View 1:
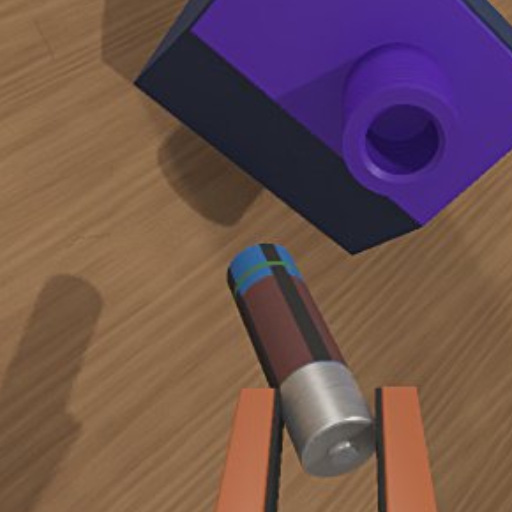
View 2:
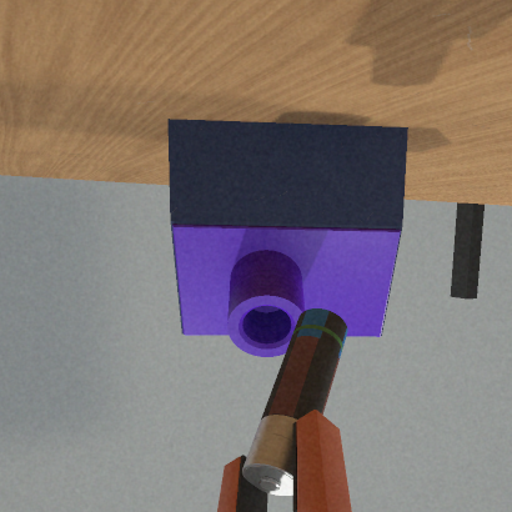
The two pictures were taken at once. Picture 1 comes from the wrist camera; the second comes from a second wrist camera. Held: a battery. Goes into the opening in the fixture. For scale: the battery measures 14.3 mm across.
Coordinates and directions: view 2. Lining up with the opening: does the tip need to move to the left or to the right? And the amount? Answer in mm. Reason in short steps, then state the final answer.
Tip at (323, 325), opening at (267, 327)
Gap along the axis ≈ 35.0 mm
Pushed straight in, it lands at (314, 257)
Its miss has a component of 51.8 px to the right
Scale that way ≈ 2.97 px/mm
Offset = 51.8 / 2.97 = 17.4 mm
=> Left, 17.4 mm
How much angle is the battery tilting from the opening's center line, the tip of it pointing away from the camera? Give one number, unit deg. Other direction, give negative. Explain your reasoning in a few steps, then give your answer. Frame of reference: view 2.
If it were straight, the battery would be seen about 39° from end-on
It's seen about 49° from end-on
Its back end leans 49 - 39 = 10° further from the camera, so its tip points nearer to the camera
=> -10
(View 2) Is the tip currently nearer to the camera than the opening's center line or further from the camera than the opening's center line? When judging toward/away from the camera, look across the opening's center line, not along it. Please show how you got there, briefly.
View 2: tip at (323, 325), opening at (267, 327)
View 1: tip at (259, 270), opening at (402, 144)
Let g be the gap along the axis, d the offset away from view 2's camera, and s the offset to the right in view 2
s ≈ 17.5 mm
In view 2 it looks -0.4 mm out along the axis: 0.63 g + 0.78 d - 0.05 s = -0.4
In view 1 it looks 21.5 mm out along the axis: 0.44 g - 0.62 d - 0.65 s = 21.5
Solving: g = 35.3 mm, d = -27.9 mm
=> Nearer
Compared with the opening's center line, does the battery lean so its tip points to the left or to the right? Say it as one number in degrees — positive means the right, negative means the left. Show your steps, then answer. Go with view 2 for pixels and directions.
Tip at (323, 325)
50 mm back along its center line: (270, 481)
If it were straight, that would be at (340, 468)
The difference has a component of 70.4 px to the left
At about 4.43 px/mm, that's 70.4 / 4.43 = 15.9 mm
Its back end leans asin(15.9 / 50) = 19° that way, so its tip points to the right
=> +19
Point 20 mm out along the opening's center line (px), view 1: (407, 186)
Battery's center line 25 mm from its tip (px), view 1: (296, 350)
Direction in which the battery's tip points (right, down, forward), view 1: [-0.35, -0.62, 0.70]
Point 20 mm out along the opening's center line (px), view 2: (267, 366)
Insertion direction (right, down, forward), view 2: [-0.05, -0.69, 0.73]
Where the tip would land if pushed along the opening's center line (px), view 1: (271, 187)
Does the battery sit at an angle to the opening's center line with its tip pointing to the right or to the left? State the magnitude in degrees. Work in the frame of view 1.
Left, 20°
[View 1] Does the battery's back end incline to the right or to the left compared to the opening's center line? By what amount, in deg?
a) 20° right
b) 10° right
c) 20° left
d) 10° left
a
